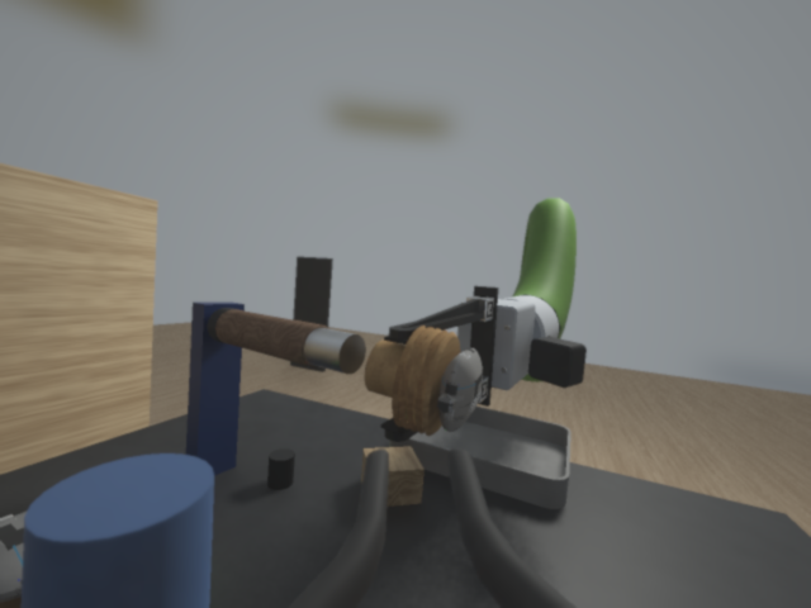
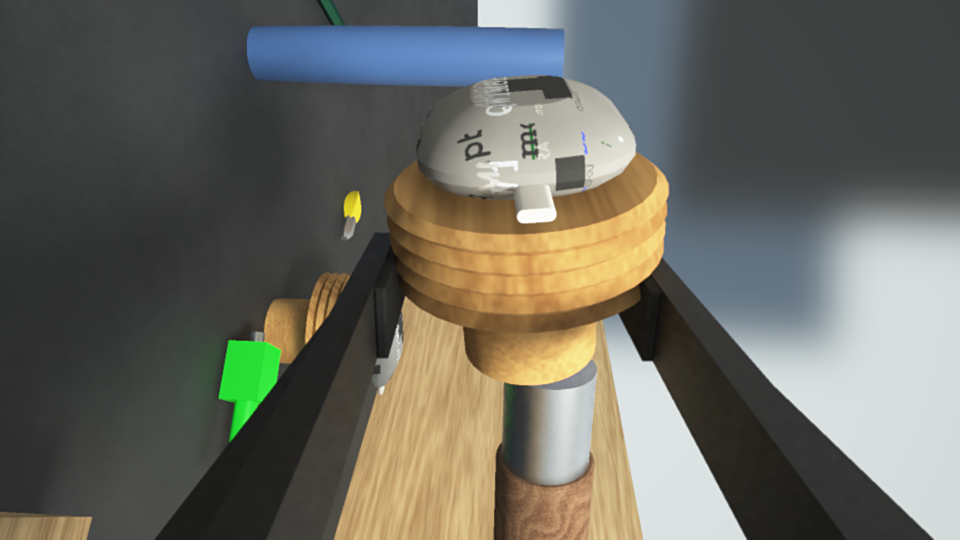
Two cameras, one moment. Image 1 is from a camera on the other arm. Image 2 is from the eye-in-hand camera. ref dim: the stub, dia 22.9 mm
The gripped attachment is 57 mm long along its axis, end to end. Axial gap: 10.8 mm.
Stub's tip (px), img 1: [352, 354]
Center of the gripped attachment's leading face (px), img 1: [377, 365]
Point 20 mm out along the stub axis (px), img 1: [381, 360]
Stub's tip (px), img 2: [550, 365]
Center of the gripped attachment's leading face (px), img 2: [529, 342]
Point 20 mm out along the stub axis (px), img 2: [555, 290]
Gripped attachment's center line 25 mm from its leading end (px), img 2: [525, 246]
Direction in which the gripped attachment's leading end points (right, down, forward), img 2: [0.07, 0.86, 0.50]
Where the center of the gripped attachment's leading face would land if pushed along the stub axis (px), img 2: [527, 383]
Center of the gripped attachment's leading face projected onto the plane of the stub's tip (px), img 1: [362, 362]
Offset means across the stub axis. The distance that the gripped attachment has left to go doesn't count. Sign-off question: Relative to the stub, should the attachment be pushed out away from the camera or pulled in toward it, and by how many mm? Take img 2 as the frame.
Out away from the camera, 9.6 mm
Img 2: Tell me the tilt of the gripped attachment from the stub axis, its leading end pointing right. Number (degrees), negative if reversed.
4
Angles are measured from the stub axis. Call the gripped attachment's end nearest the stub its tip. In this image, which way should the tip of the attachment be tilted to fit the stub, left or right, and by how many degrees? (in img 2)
Left, 4 degrees
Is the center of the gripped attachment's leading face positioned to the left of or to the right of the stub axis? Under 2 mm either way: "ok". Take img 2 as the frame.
Left
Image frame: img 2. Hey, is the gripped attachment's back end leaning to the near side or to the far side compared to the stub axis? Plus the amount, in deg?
10° to the near side
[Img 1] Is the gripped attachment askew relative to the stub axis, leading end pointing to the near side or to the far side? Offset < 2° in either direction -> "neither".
Near side
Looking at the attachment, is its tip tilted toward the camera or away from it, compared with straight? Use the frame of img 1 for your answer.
toward
